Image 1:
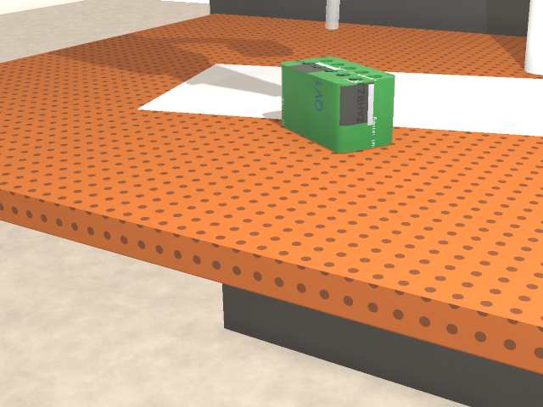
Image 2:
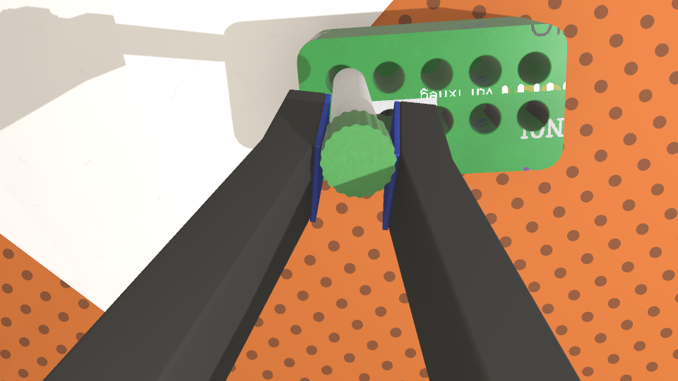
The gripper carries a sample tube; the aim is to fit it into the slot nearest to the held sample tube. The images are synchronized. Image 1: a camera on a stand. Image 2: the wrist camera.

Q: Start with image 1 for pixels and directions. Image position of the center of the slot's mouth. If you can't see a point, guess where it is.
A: (326, 60)
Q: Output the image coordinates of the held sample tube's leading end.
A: (331, 28)
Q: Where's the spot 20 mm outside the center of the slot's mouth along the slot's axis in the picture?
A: (326, 37)
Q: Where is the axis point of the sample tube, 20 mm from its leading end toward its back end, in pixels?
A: (333, 4)
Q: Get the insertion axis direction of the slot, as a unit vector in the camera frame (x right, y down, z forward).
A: [0.02, 0.93, 0.37]
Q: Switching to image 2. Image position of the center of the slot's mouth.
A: (341, 80)
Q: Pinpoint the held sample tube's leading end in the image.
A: (349, 84)
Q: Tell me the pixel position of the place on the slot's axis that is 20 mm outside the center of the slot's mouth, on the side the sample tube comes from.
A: (338, 89)
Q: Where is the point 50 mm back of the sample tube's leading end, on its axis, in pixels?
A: (352, 110)
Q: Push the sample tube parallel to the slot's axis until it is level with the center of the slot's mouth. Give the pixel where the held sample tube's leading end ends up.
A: (352, 72)
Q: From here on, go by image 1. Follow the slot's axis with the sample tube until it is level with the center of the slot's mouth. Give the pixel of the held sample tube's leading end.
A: (331, 61)
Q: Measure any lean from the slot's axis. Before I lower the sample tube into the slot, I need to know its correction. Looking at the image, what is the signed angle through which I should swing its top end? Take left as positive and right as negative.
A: 2.2°
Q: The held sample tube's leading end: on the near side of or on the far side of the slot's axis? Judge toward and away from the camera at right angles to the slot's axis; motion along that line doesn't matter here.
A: near side
